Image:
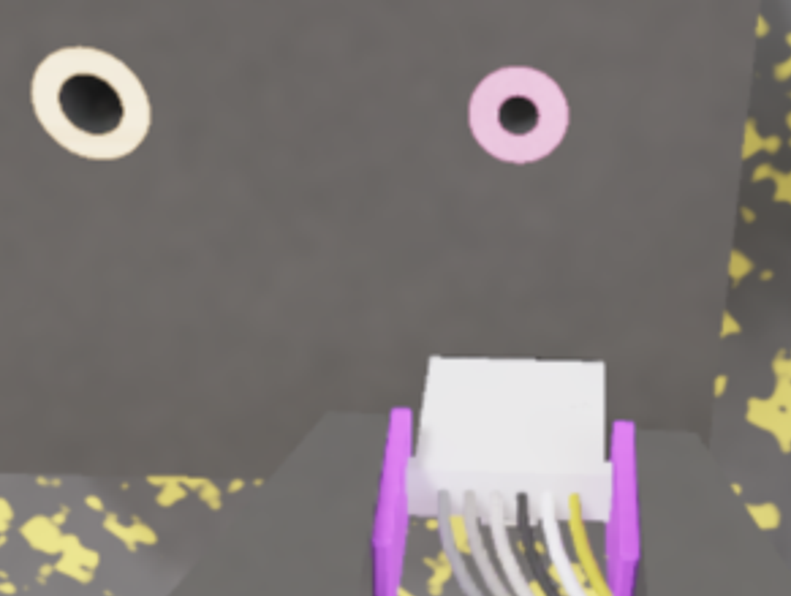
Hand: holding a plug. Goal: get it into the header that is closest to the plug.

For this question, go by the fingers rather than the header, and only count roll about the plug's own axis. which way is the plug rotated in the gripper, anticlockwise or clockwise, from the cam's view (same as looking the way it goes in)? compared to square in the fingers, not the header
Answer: anticlockwise

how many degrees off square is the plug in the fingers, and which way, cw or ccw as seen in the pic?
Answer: 2° ccw

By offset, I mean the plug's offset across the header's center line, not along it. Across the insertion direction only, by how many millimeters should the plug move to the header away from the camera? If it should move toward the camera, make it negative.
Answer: +6 mm

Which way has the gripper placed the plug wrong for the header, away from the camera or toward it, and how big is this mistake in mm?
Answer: Toward the camera, 6 mm.

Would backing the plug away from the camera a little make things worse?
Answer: No
